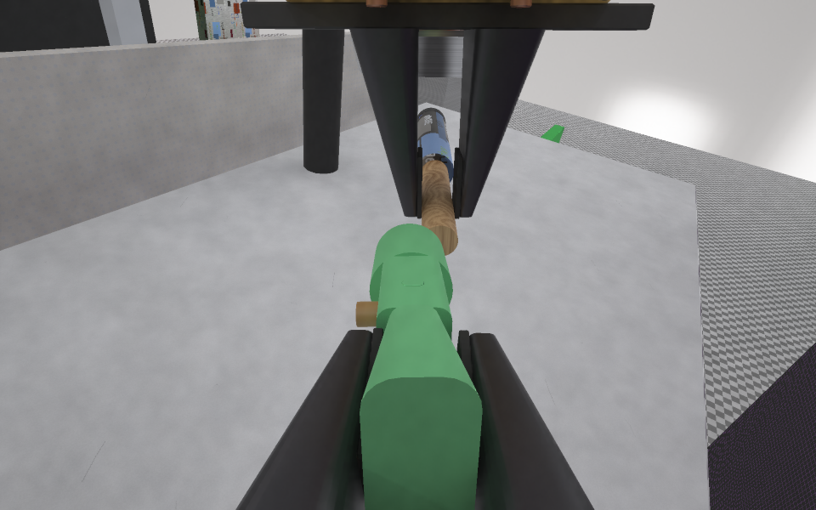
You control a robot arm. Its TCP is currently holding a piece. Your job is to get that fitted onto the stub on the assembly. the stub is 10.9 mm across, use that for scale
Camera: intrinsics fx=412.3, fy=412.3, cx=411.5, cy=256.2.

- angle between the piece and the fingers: 18.9°
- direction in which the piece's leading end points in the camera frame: [-0.02, -0.36, 0.93]
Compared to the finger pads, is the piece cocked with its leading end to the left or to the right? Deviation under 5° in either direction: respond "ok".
ok
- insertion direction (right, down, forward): [0.02, -0.56, 0.83]
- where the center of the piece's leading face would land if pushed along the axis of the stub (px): (410, 231)
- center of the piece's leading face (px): (409, 256)
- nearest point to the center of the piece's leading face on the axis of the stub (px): (441, 267)
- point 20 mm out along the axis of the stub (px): (443, 282)
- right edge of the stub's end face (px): (458, 241)
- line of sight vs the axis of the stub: 31.8°
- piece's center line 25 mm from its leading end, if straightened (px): (407, 319)
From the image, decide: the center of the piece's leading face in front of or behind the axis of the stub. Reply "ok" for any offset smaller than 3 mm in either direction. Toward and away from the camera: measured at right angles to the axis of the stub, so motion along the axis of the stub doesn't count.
in front
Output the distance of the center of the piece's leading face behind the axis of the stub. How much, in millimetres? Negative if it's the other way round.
-3.9
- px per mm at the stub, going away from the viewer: 2.9
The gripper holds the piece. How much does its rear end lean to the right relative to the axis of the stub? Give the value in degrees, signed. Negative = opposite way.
2.6
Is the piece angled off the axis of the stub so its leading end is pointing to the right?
no
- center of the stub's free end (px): (439, 241)
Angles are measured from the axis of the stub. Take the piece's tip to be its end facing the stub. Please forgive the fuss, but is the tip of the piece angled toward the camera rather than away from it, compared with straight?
No
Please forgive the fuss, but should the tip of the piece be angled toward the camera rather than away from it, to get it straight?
Yes
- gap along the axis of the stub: 13.2 mm
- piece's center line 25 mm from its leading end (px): (411, 298)
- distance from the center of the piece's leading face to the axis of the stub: 9.5 mm
